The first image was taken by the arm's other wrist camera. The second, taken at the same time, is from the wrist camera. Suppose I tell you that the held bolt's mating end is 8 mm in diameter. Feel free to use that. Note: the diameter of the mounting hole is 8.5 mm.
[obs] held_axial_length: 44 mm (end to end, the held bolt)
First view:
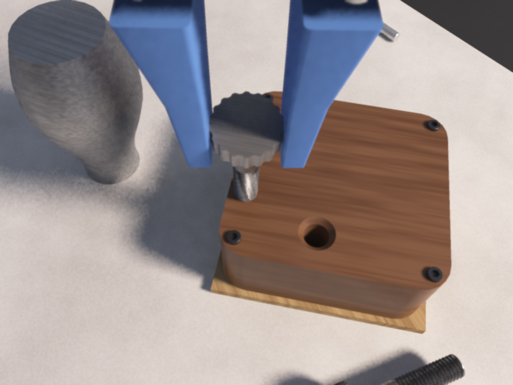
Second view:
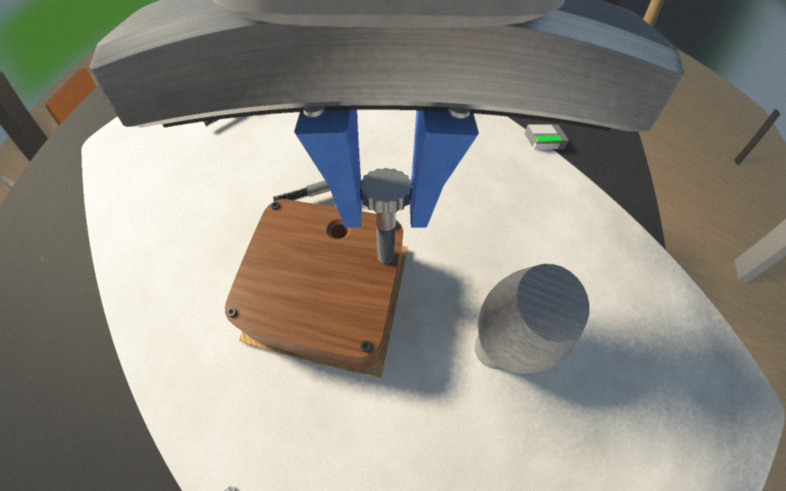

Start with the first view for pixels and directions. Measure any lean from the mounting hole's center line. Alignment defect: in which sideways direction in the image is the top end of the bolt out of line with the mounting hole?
Right

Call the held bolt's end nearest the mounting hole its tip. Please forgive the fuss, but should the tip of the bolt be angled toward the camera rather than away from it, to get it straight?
Yes

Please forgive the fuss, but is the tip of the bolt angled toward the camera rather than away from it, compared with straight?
No

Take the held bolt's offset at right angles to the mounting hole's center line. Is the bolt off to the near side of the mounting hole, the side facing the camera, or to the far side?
far
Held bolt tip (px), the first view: (245, 191)
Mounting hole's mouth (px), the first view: (317, 233)
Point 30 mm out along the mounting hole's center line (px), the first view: (331, 182)
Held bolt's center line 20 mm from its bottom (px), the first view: (246, 165)
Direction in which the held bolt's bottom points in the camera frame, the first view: [-0.03, 0.39, 0.92]
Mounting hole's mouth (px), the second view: (338, 229)
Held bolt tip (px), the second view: (385, 256)
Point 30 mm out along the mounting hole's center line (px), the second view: (330, 190)
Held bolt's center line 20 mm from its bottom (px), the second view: (385, 227)
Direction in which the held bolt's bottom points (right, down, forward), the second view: [-0.02, 0.62, 0.78]
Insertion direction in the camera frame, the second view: [-0.02, 0.50, 0.87]
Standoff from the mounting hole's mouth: 0.7 mm
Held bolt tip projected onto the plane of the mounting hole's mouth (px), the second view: (385, 257)
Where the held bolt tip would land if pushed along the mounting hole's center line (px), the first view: (245, 192)
